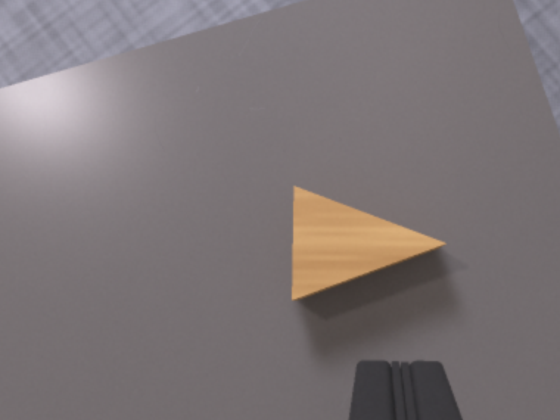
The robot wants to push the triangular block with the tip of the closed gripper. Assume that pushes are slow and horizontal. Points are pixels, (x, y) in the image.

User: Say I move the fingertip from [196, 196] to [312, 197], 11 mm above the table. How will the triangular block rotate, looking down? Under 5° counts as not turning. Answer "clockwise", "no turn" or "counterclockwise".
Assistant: clockwise
